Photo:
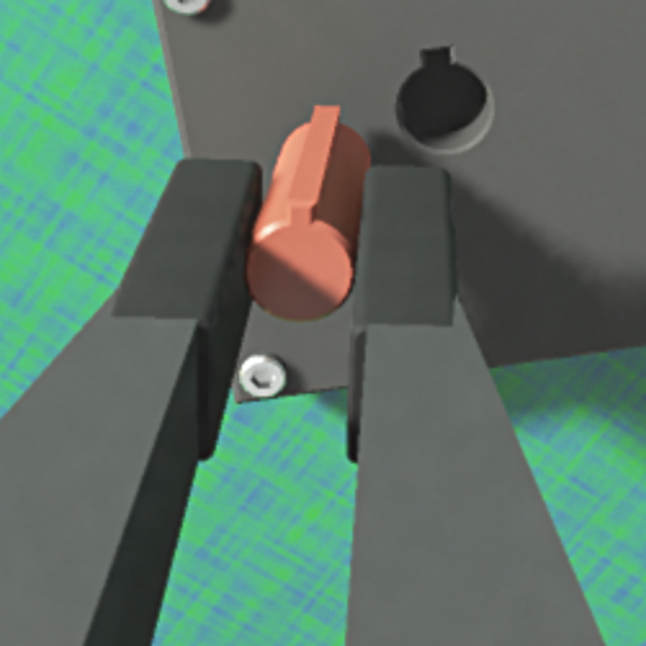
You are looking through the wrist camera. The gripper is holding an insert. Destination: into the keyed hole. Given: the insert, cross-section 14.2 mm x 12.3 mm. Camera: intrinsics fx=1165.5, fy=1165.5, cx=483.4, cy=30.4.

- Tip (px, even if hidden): [326, 161]
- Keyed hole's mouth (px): [444, 108]
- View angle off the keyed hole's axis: 19°
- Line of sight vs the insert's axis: 20°
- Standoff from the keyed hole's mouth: 4.3 mm
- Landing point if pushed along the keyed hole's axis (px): [328, 150]

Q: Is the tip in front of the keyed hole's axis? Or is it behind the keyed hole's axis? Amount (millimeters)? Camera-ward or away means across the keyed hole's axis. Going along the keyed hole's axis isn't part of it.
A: Behind, 7.7 mm

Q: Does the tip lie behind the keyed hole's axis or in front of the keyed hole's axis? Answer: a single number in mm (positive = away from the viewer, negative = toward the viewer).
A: +7.7

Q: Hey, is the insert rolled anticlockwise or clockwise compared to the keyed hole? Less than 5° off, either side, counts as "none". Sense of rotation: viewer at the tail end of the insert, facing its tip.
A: Clockwise

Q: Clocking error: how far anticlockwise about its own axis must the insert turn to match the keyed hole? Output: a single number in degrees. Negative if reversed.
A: +11
